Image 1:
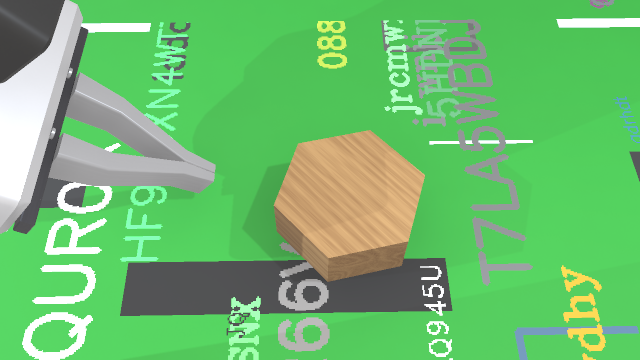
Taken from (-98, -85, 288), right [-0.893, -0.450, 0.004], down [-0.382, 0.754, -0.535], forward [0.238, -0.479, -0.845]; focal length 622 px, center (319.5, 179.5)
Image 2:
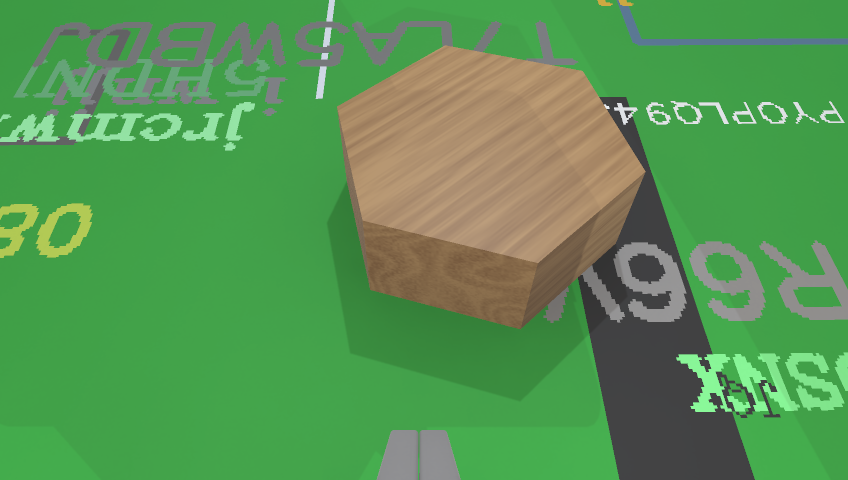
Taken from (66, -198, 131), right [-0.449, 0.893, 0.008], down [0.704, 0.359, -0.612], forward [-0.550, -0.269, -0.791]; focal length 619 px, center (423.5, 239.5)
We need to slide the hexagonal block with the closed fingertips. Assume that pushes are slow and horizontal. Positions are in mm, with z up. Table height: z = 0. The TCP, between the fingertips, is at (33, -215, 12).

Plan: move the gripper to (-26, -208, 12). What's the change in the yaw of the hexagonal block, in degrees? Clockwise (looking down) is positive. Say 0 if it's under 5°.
-19
